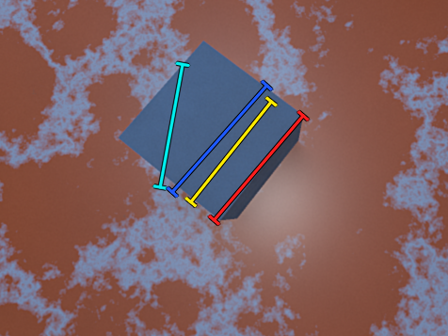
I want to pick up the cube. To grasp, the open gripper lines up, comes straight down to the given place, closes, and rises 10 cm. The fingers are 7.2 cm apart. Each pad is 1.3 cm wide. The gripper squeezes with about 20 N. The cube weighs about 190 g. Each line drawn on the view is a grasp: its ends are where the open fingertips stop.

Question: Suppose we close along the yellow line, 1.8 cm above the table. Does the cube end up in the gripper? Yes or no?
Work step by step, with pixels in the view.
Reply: Open fingertips: (190, 202) and (271, 101)
Way in: clear.
The fingers overlap it by 4.2 cm from their tips.
Width at the pads: 5.9 cm
Once gripped, the pads press on it head-on.
Weight: about 190 g
Center of mass: (222, 139), 0.6 cm horizontally from the middle of where it's gripped
The pads can hold that.
Answer: Yes
